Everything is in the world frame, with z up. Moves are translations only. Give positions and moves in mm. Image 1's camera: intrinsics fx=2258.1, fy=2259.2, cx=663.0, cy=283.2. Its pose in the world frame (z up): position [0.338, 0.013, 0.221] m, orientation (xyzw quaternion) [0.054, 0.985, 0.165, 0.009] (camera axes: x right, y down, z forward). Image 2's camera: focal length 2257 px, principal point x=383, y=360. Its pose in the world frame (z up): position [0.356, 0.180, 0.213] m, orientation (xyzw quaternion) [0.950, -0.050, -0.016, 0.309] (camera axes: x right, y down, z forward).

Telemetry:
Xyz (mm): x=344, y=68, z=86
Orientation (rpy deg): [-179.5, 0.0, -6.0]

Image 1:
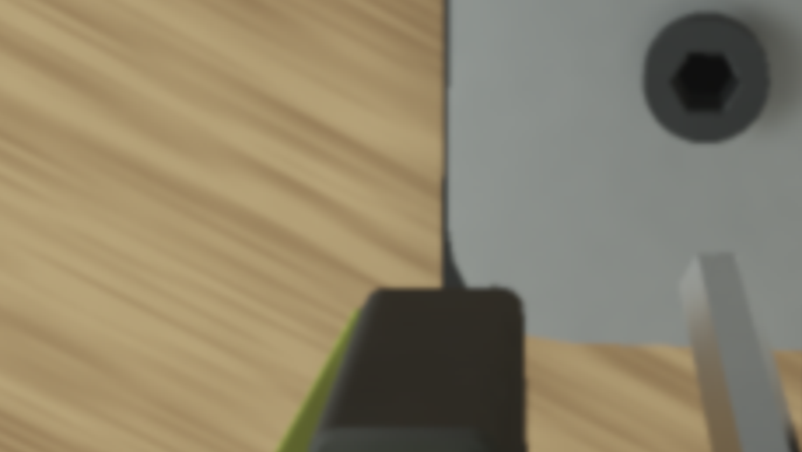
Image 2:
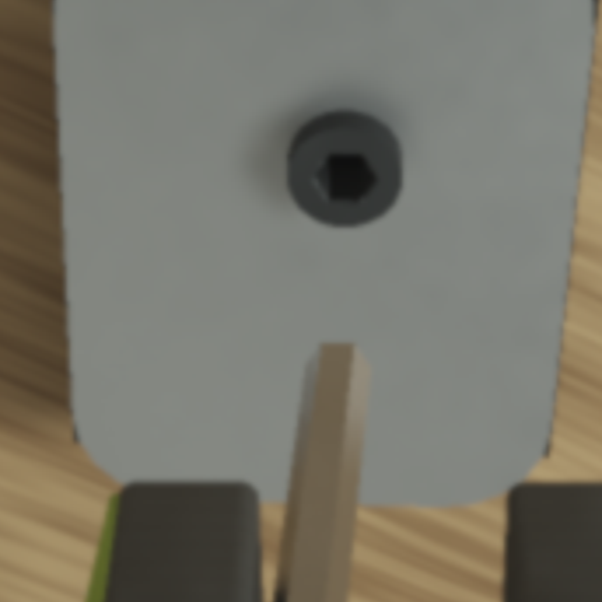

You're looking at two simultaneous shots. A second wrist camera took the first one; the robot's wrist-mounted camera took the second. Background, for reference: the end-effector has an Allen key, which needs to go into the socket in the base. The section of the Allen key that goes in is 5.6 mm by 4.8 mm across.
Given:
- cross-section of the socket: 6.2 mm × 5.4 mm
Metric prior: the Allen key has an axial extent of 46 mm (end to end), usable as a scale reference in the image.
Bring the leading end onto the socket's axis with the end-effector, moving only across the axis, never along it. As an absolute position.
x=343, y=62, z=86
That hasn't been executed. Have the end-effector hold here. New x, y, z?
x=344, y=68, z=86
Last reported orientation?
[-179.5, 0.0, -6.0]
